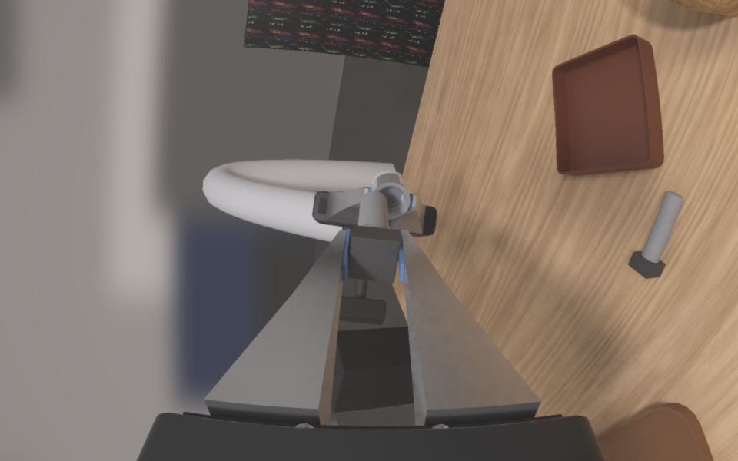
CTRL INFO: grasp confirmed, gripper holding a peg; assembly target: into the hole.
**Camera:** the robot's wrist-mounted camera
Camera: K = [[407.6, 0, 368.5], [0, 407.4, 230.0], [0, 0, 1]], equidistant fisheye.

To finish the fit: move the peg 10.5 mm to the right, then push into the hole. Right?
Yes. It's already straight, so go ahead.

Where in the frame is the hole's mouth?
[390, 201]

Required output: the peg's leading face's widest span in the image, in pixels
22

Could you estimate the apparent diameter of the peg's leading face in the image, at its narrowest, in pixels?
20

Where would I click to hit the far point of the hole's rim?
[390, 213]

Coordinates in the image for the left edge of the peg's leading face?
[362, 203]

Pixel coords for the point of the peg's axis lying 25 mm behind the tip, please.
[373, 219]

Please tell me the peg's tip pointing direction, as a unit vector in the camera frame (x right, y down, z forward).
[0.01, -0.45, 0.89]

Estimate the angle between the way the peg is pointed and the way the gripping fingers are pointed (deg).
0

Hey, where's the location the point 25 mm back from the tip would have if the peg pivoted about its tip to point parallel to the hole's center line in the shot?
[373, 219]

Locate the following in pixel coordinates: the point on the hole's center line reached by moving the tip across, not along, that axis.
[390, 202]

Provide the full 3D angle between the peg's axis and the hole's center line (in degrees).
0
